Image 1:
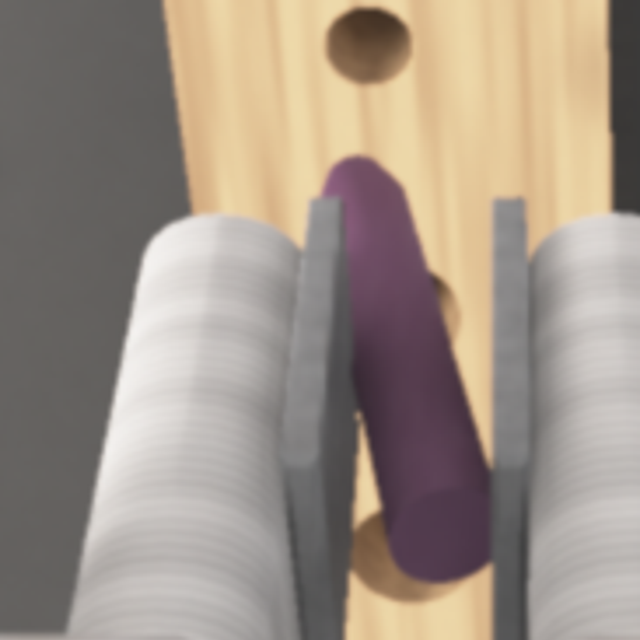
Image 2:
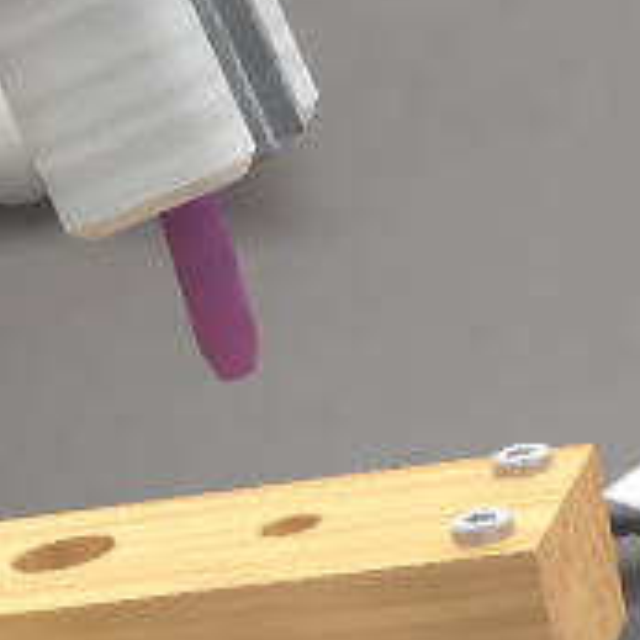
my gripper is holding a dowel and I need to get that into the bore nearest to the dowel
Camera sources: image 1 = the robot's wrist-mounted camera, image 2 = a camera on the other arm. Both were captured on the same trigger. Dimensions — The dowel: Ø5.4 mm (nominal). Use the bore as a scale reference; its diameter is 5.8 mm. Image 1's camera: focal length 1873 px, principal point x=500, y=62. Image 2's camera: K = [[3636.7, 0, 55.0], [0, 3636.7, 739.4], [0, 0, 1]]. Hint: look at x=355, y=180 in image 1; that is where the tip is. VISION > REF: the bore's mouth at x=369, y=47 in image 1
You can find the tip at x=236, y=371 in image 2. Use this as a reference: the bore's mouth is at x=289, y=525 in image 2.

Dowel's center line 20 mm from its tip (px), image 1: x=405, y=373
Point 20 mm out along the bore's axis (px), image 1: x=347, y=199
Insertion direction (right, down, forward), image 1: [0.00, -0.44, 0.90]
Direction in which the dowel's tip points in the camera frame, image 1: [-0.19, -0.43, 0.88]
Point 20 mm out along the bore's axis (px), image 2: x=243, y=309
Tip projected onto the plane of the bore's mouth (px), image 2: x=270, y=527
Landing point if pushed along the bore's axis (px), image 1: x=370, y=71
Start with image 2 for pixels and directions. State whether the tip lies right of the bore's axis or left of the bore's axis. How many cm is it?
0.2 cm left
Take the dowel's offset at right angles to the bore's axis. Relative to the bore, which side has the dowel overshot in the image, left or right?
Left
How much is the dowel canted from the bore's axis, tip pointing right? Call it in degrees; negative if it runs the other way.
4
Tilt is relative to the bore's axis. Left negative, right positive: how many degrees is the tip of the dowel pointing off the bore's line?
4°
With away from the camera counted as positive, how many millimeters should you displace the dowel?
-1 mm
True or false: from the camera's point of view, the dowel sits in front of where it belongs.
False
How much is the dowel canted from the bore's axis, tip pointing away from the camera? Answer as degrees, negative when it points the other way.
11
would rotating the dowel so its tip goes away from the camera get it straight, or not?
no
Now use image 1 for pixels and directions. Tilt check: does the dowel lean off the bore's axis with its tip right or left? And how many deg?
11° left
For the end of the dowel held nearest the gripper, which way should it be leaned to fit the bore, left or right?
left
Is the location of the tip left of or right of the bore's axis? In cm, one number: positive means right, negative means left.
0.0
